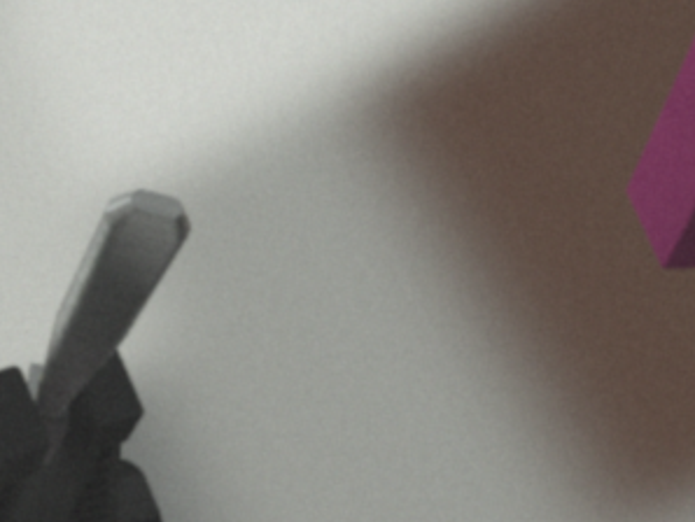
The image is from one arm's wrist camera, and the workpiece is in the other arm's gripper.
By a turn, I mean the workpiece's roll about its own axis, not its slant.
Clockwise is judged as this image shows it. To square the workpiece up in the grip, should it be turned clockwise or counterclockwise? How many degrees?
counterclockwise, 30°
